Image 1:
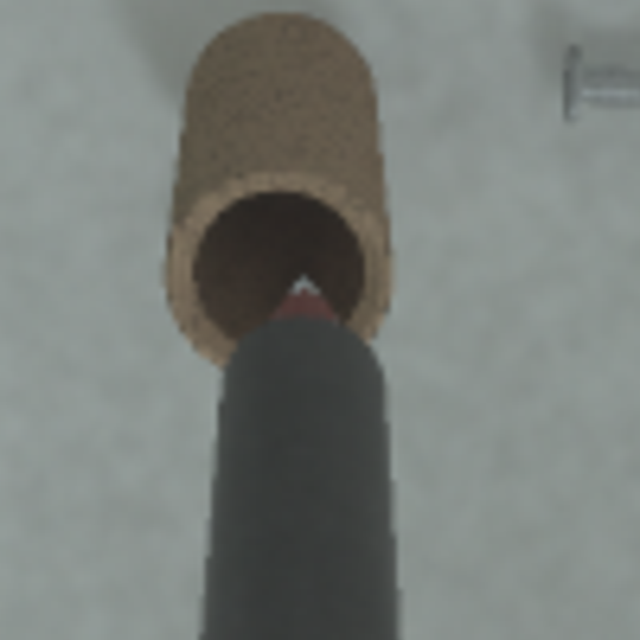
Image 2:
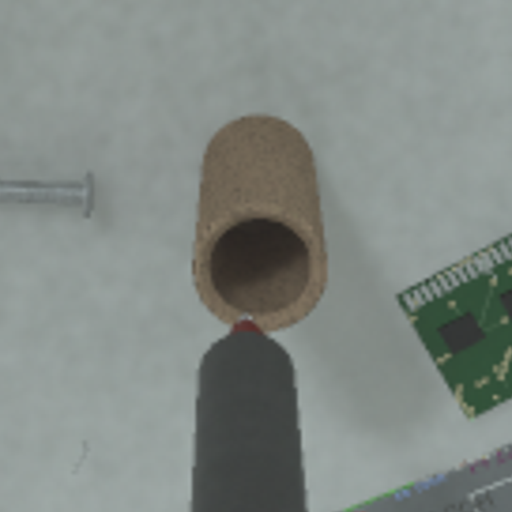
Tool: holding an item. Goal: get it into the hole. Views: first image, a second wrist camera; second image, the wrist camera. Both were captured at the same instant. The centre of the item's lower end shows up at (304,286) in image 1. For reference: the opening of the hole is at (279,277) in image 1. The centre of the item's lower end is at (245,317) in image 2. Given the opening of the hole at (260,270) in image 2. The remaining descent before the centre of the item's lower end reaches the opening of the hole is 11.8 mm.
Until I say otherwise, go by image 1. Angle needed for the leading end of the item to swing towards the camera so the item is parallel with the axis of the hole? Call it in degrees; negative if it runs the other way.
-1

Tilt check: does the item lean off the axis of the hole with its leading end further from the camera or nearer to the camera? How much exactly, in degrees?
1° nearer

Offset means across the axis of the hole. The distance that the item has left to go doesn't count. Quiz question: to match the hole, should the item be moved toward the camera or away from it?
Away from it

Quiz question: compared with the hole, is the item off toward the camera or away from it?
Toward it
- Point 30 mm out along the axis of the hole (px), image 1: (277,399)
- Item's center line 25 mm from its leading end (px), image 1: (303,397)
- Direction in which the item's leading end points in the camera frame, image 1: [0.02, -0.24, 0.97]
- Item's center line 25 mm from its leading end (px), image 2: (246,380)
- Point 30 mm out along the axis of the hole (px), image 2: (261,341)
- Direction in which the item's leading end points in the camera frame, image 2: [0.00, -0.19, 0.98]
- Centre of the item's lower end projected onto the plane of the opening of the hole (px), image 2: (245,290)
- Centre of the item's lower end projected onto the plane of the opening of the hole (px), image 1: (304,242)

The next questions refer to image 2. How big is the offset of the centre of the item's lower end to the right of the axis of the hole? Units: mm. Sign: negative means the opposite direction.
-2.5

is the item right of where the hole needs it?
no
